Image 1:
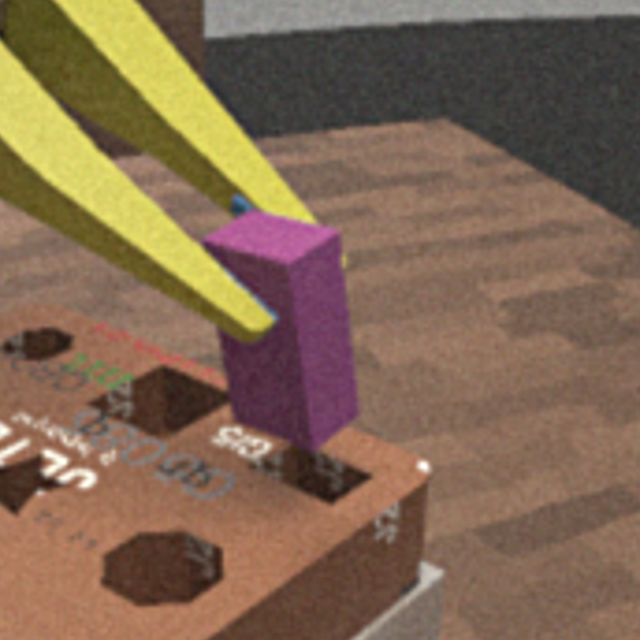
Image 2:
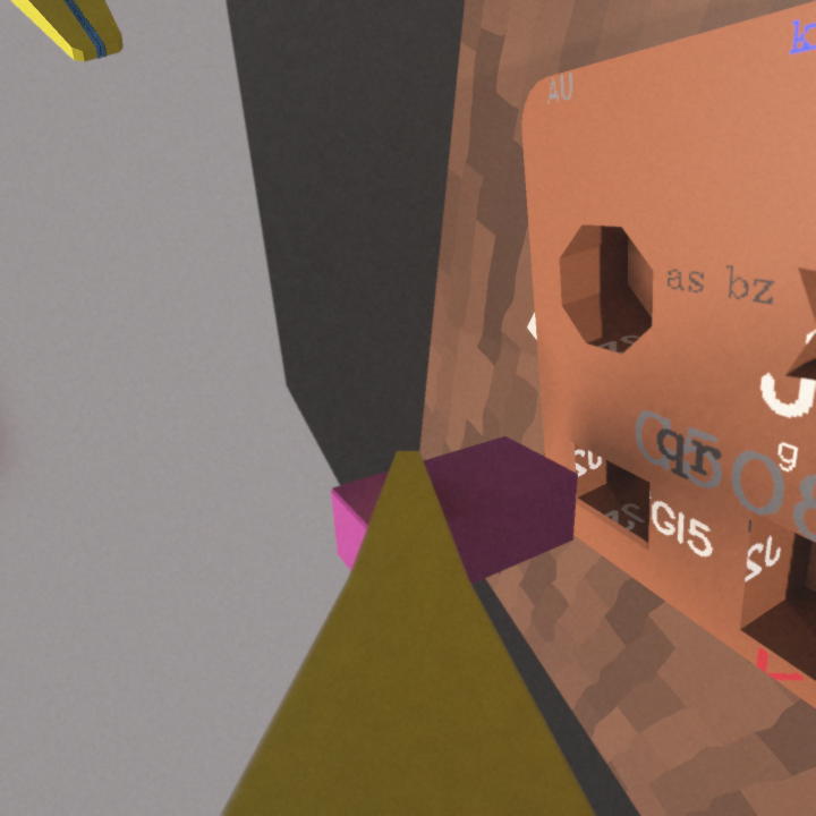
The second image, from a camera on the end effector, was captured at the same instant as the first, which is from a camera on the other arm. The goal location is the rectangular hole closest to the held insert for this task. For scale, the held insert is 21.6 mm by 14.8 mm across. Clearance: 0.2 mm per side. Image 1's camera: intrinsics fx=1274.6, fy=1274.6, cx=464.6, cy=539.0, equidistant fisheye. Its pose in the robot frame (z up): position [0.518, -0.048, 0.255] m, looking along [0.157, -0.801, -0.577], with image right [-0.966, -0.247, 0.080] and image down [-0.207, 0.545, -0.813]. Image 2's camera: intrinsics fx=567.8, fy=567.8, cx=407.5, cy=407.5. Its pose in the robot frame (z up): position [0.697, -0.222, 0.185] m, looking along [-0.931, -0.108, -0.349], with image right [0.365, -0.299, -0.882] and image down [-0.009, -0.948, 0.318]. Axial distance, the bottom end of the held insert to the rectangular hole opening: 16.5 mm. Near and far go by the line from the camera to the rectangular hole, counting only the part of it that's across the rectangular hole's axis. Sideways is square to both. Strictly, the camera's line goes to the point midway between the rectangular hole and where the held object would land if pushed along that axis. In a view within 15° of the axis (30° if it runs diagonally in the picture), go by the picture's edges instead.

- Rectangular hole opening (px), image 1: (313, 468)
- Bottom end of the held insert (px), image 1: (296, 420)
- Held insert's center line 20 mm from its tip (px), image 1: (284, 335)
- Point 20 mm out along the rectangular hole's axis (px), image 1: (315, 387)
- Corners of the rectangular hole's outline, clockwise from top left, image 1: (251, 465), (297, 437), (375, 472), (331, 502)
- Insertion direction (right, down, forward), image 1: [-0.08, 0.81, 0.58]
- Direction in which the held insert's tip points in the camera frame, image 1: [0.04, 0.77, 0.64]
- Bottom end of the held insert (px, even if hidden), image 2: (539, 484)
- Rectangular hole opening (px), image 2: (606, 492)
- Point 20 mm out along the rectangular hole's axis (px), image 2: (534, 527)
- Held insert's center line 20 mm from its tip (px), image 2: (460, 513)
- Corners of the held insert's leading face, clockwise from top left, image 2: (508, 438), (577, 474), (573, 536), (507, 493)
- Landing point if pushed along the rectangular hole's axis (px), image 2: (599, 457)
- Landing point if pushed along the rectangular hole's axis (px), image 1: (295, 488)
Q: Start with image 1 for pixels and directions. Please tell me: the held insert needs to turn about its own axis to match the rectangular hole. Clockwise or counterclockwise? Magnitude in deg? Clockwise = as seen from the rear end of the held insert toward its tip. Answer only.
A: 0 degrees
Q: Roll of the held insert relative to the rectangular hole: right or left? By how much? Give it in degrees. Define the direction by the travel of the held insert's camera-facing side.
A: 0 degrees
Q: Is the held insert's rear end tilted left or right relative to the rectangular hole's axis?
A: Left
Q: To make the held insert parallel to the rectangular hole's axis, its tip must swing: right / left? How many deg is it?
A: Left, 8 degrees
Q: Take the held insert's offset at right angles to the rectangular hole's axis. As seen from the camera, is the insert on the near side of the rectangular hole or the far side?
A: near
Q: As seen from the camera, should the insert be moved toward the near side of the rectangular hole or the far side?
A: far
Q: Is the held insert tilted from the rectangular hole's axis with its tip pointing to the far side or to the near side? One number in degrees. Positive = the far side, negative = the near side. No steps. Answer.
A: 4
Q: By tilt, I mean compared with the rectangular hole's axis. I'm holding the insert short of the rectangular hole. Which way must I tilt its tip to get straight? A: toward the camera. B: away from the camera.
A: A
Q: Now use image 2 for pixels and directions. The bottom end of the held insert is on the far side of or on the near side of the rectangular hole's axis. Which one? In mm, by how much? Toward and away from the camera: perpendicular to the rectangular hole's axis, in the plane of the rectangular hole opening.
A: Near side, 4.0 mm
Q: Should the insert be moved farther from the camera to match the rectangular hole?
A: Yes
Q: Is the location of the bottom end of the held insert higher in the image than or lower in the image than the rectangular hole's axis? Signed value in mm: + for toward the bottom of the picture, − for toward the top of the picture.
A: -7.5
